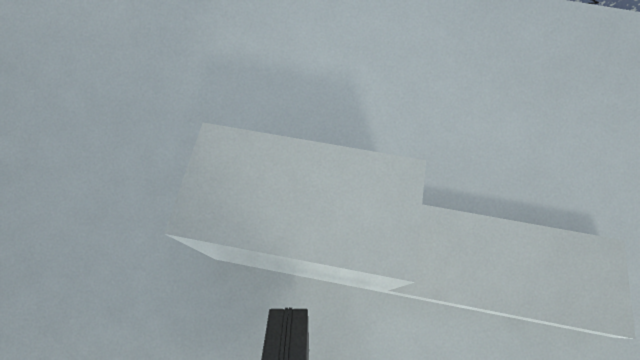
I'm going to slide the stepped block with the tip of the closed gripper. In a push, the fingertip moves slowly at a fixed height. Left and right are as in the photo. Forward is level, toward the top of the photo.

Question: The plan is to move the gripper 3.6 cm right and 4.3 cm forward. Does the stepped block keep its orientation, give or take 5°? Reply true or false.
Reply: false

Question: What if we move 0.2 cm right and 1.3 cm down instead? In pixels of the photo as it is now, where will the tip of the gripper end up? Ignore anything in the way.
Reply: [299, 327]

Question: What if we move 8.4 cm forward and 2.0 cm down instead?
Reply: [298, 131]
